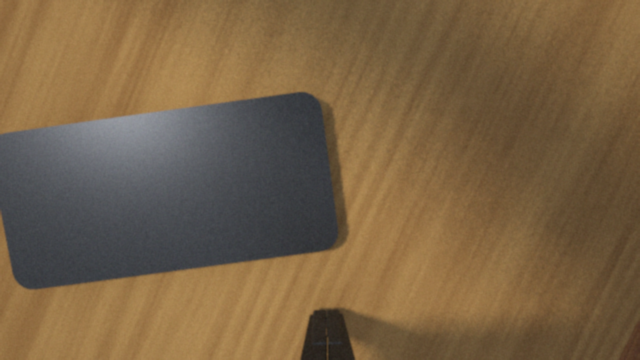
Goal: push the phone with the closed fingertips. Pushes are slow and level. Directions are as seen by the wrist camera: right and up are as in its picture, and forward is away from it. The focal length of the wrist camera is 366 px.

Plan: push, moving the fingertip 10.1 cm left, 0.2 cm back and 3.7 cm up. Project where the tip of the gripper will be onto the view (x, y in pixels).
(101, 239)

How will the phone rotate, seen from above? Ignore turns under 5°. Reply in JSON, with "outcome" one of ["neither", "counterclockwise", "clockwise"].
{"outcome": "clockwise"}
